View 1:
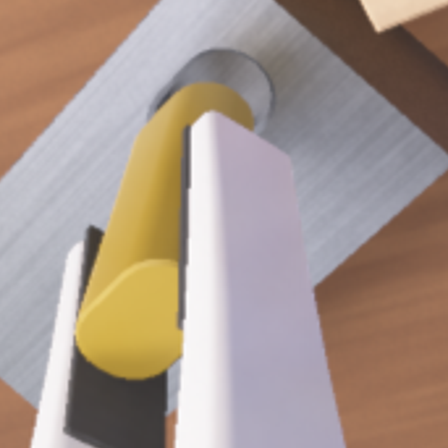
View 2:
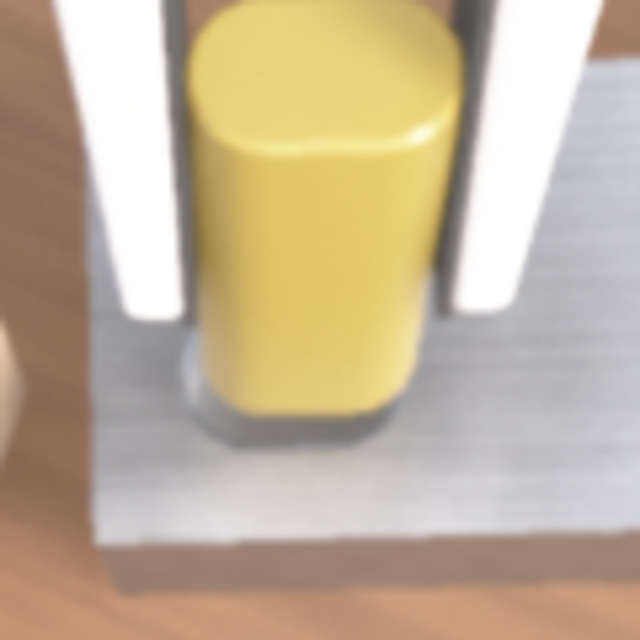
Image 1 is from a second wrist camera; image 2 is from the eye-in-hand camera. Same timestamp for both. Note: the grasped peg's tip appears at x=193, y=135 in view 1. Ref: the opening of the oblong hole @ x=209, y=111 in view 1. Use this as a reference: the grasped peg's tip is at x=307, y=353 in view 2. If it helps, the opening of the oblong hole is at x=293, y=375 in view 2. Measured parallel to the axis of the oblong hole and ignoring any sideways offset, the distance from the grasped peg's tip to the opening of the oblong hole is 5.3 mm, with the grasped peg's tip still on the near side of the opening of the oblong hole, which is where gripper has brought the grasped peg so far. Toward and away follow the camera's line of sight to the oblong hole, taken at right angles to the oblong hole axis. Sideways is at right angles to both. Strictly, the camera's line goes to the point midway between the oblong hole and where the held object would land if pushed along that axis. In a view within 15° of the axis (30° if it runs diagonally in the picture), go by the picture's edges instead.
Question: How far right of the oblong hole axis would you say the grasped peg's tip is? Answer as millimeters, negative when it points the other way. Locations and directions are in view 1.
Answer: -0.2
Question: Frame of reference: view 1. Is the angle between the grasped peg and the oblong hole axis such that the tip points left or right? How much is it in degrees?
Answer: Left, 10°
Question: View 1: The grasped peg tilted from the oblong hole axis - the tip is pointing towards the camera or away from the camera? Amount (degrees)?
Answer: Towards, 2°
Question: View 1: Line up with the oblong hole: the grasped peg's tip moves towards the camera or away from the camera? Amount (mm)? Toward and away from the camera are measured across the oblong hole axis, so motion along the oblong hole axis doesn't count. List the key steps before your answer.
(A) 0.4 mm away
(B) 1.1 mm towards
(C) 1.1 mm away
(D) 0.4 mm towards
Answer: View 1: tip at x=193, y=135, oblong hole at x=209, y=111
View 2: tip at x=307, y=353, oblong hole at x=293, y=375
Let g be the gap along the axis, d the offset away from view 1's camera, and s the offset to the right in view 1
s ≈ -0.2 mm
In view 1 it looks 3.6 mm out along the axis: 0.5 g + 0.87 d = 3.6
In view 2 it looks 1.1 mm across the axis (right is positive): 0.96 d - 0.26 s = 1.1
Solving: g = 5.3 mm, d = 1.1 mm
Answer: B
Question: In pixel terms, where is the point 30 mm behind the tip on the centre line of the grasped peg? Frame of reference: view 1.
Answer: x=153, y=294
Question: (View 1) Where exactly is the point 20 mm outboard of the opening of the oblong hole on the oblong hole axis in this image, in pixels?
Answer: x=164, y=186
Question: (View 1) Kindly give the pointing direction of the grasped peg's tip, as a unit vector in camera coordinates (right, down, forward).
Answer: [0.13, -0.48, 0.87]
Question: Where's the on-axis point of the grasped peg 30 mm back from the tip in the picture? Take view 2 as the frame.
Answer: x=322, y=116
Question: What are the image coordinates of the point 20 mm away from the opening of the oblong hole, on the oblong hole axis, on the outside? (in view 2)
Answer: x=298, y=285
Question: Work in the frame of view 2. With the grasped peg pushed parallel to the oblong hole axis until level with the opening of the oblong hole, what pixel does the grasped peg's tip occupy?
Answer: x=305, y=375
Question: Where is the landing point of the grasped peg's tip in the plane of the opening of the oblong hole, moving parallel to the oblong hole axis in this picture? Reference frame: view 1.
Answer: x=204, y=117
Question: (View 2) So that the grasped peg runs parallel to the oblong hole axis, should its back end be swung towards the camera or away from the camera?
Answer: Towards
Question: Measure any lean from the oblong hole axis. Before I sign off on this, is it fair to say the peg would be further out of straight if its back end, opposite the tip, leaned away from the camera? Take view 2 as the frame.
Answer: Yes
